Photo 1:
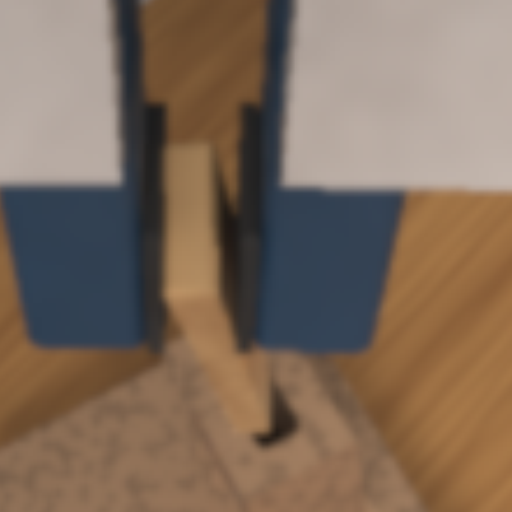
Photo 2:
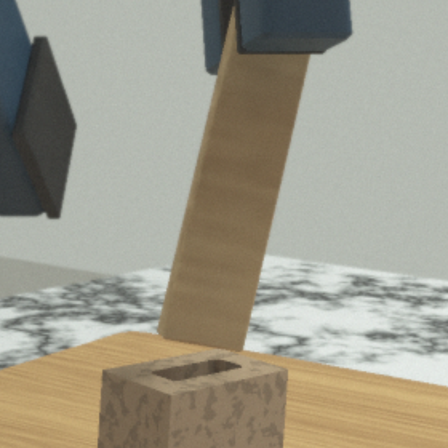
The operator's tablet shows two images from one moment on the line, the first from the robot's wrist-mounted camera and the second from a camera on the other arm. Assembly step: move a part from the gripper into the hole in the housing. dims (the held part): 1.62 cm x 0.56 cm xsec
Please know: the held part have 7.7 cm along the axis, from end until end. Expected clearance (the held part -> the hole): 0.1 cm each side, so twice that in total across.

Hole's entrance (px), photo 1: [255, 394]
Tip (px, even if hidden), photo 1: [251, 381]
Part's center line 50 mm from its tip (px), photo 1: [217, 292]
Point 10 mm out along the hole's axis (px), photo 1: [247, 369]
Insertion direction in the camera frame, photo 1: [0.18, 0.49, 0.85]
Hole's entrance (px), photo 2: [197, 369]
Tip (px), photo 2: [199, 343]
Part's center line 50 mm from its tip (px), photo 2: [258, 88]
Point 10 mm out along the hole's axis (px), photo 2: [201, 317]
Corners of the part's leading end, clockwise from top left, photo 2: [158, 334], [232, 347], [239, 352], [164, 339]
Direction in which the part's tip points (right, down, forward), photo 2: [-0.22, 0.97, -0.09]
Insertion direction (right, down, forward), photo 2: [-0.07, 1.00, 0.02]
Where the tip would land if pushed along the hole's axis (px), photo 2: [197, 369]
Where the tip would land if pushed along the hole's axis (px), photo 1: [255, 394]
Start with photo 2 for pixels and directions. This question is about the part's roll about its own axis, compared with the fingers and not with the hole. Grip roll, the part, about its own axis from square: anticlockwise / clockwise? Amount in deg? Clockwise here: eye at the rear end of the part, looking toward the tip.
Anticlockwise, 2 degrees
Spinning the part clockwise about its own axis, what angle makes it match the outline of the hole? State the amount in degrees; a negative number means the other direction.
-27
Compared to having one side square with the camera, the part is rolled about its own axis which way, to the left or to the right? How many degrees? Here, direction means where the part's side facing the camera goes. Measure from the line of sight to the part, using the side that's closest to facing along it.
Right, 18 degrees
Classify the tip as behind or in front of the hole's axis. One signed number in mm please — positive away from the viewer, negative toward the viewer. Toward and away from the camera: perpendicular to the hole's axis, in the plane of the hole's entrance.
0
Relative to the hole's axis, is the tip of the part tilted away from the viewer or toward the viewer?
Toward
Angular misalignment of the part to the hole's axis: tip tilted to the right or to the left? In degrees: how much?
Left, 9 degrees
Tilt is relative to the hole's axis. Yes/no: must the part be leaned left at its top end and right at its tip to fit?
yes
